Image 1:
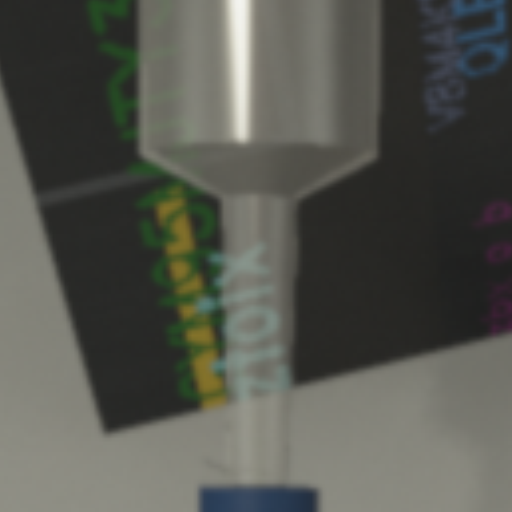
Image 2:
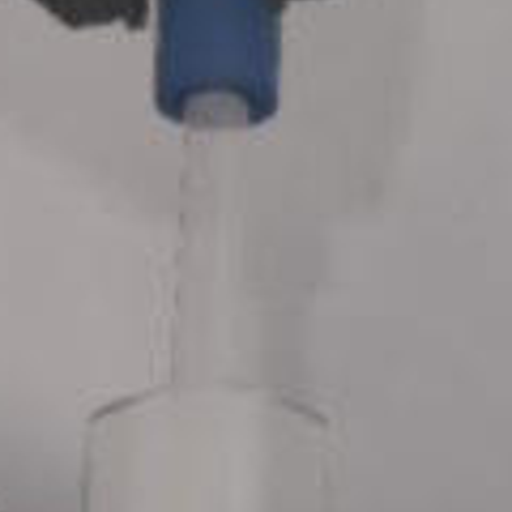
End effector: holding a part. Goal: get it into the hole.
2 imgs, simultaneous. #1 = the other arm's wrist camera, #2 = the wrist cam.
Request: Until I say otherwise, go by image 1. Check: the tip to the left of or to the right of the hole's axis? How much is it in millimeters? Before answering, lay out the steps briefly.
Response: Tip at (259, 484), hole at (259, 487)
Gap along the axis ≈ 0.2 mm
Pushed straight in, it lands at (259, 487)
Its miss has a component of 0.4 px left
Scale that way ≈ 13.85 px/mm
Offset = 0.4 / 13.85 = 0.0 mm
Answer: 0.0 mm

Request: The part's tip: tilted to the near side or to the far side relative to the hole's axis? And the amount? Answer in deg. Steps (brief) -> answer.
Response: Tip at (259, 484)
30 mm back along its center line: (260, 61)
If it were straight, that would be at (264, 61)
The difference has a component of 0.3 px to the near side
At about 2.31 px/mm, that's 0.3 / 2.31 = 0.1 mm
Its rear end leans asin(0.1 / 30) = 0° that way
Answer: 0°

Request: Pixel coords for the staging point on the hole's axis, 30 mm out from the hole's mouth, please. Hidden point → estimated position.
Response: (264, 64)

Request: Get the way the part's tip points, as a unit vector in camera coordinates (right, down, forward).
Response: [0.00, 1.00, 0.09]

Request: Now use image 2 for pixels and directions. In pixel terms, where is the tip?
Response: (216, 105)

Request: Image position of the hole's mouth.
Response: (216, 103)

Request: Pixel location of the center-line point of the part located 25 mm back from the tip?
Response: (207, 454)

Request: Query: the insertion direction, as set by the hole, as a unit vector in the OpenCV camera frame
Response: [0.03, -0.99, 0.15]

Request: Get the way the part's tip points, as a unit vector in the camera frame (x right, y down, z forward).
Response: [0.02, -0.99, 0.16]

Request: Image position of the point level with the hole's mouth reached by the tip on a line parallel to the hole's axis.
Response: (216, 103)
